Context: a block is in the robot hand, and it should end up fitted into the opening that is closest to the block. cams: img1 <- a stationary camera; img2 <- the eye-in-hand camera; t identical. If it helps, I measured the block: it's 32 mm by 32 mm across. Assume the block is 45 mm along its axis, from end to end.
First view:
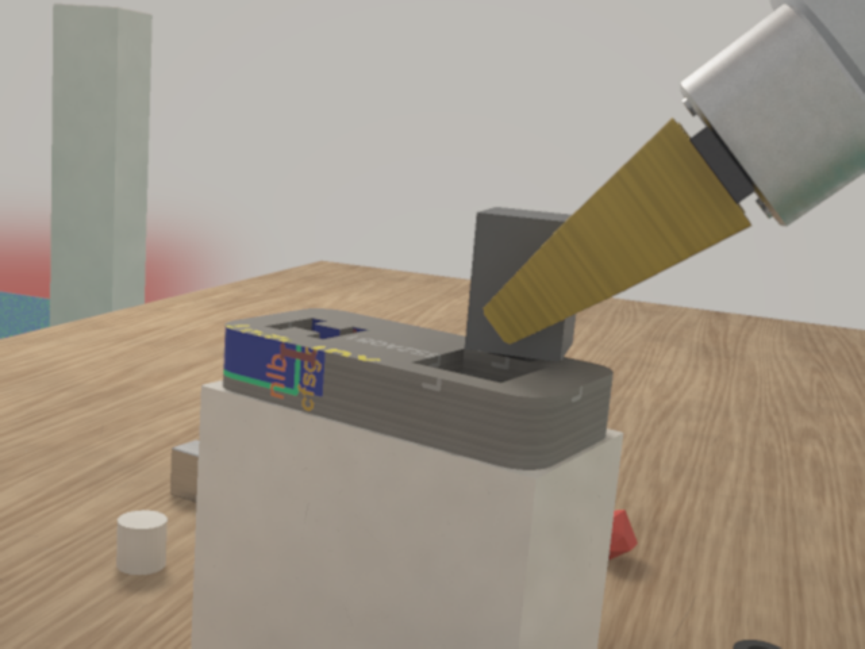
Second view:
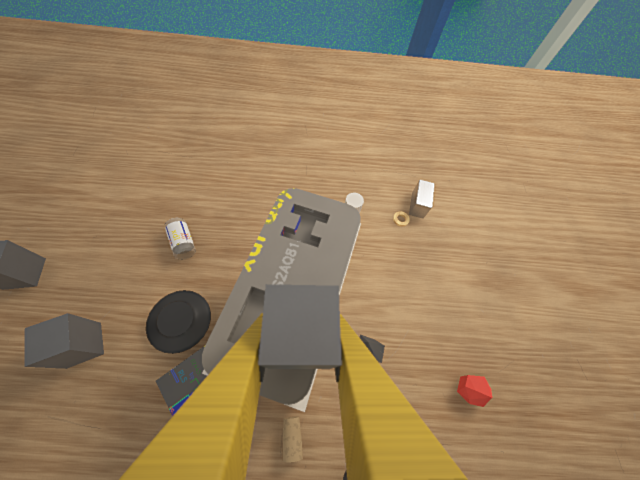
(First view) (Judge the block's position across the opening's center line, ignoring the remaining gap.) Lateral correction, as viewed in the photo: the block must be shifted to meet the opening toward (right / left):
Left
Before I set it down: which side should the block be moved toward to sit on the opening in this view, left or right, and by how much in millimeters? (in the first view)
Left, 12.3 millimeters
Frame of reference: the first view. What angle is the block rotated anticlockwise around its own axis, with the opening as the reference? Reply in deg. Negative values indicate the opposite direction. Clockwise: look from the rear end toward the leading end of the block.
18
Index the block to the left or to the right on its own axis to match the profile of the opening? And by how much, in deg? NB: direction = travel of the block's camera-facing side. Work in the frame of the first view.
18° left
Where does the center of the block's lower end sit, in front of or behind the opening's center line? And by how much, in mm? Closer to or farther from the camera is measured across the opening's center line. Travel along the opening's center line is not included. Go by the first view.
18.3 mm behind
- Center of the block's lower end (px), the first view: [520, 346]
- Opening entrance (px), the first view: [481, 364]
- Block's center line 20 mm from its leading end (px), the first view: [526, 288]
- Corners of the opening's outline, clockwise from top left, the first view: [410, 362], [464, 348], [549, 366], [500, 383]
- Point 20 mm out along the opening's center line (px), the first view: [486, 304]
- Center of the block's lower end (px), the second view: [301, 337]
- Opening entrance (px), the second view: [266, 321]
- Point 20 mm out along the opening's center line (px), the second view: [262, 314]
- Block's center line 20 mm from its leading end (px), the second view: [301, 331]
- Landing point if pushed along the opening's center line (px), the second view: [301, 338]
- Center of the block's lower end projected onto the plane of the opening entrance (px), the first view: [519, 356]
